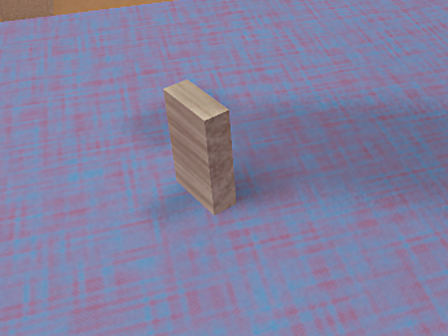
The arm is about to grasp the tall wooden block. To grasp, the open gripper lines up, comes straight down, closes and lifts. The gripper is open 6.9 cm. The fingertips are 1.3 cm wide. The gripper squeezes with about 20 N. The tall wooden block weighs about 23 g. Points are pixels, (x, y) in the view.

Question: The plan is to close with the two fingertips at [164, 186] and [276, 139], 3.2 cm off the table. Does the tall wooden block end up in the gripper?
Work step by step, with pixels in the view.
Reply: Way in: clear.
The fingers overlap it by 3.2 cm from their tips.
Width at the pads: 1.5 cm
Once gripped, the pads press on it head-on.
Weight: about 23 g
Center of mass: [200, 147], 1.7 cm horizontally from the middle of where it's gripped
The pads can hold that.
Answer: Yes
